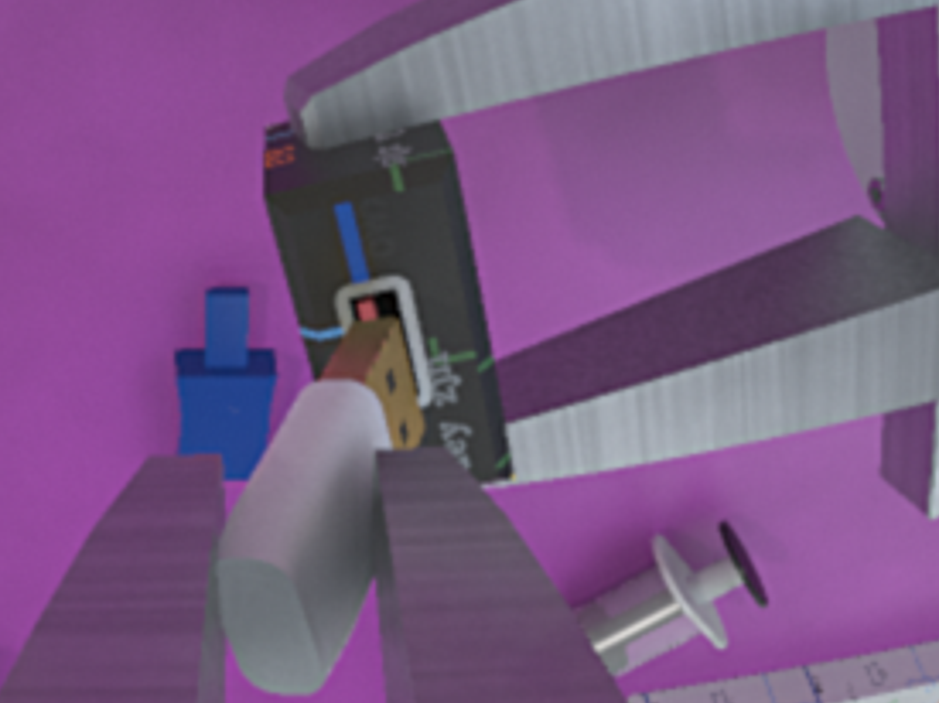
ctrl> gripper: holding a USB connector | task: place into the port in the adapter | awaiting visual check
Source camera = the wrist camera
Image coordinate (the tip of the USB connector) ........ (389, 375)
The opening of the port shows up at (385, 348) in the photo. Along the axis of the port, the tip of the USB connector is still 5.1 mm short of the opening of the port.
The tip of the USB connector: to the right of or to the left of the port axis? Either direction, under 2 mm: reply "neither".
neither

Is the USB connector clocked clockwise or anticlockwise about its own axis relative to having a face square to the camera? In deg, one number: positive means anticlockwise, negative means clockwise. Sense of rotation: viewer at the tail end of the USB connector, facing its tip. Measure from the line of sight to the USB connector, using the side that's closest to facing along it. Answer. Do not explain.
34

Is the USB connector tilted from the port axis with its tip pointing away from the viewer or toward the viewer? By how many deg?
0°

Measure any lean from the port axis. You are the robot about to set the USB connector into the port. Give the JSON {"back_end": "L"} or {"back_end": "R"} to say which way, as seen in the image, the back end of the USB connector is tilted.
{"back_end": "L"}

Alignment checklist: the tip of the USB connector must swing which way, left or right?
left

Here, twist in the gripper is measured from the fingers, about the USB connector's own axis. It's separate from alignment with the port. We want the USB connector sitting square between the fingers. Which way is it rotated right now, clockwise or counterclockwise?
Right now it's rotated counterclockwise, by 14°.

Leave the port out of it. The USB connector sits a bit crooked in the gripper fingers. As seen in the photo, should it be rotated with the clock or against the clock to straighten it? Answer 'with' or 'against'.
with

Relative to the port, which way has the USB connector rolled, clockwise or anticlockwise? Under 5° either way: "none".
none
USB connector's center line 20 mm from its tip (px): (325, 506)
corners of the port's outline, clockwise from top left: (347, 297), (396, 286), (421, 396), (374, 406)
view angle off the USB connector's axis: 35°
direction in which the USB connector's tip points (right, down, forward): [0.32, -0.56, 0.77]
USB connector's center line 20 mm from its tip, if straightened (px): (410, 500)
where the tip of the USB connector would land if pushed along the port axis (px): (385, 349)
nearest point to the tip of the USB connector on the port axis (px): (389, 374)
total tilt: 19°
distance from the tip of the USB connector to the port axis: 0 mm
